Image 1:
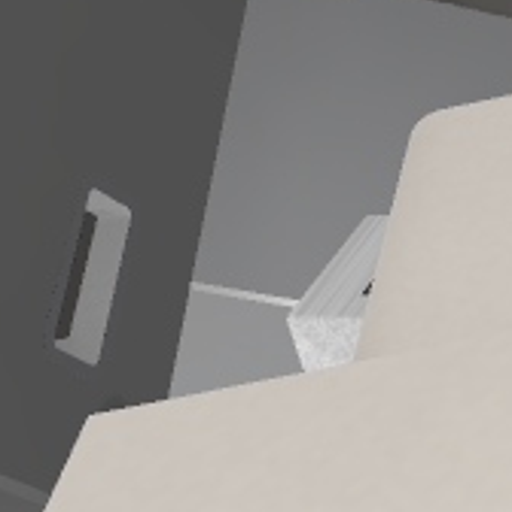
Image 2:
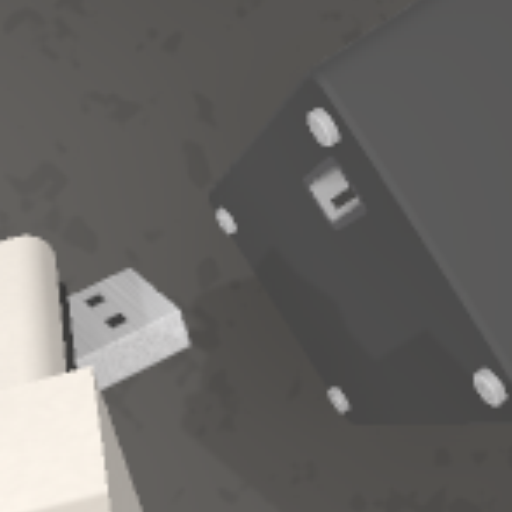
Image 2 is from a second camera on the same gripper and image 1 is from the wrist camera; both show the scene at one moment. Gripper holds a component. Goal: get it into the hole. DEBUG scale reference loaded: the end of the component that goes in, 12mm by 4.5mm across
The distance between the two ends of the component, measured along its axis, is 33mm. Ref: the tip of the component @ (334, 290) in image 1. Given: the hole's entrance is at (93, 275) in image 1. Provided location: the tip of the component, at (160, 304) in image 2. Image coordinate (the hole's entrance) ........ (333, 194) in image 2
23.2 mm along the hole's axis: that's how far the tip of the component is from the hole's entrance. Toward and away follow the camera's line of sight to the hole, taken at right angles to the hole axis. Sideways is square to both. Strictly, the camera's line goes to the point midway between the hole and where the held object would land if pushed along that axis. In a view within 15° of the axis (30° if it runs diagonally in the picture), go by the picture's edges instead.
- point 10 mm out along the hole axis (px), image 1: (197, 256)
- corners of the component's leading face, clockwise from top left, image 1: (365, 213), (381, 265), (301, 373), (282, 317)
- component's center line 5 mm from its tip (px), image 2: (117, 325)
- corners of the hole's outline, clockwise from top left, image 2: (308, 186), (335, 164), (361, 203), (332, 222)
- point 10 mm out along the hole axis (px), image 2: (259, 243)
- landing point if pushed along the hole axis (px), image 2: (344, 186)
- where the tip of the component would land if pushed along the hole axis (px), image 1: (80, 334)
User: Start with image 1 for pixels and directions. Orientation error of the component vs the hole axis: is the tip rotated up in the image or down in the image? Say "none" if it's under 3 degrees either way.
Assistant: up
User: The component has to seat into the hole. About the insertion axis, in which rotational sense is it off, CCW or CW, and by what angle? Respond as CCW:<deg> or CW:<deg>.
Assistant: CW:34
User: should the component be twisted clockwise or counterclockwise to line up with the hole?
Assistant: counterclockwise
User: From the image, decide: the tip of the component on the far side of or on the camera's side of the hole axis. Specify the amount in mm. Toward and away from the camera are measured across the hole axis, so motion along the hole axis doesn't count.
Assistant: camera's side, 1.9 mm
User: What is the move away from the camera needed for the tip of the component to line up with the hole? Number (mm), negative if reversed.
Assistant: 1.9
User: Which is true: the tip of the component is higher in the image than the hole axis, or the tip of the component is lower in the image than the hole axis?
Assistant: lower
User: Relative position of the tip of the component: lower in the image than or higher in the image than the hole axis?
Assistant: lower
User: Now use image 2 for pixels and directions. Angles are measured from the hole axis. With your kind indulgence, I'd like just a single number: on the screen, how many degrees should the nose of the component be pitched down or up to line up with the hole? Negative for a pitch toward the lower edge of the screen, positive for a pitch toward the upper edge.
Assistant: +5°
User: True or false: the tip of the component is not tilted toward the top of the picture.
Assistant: True
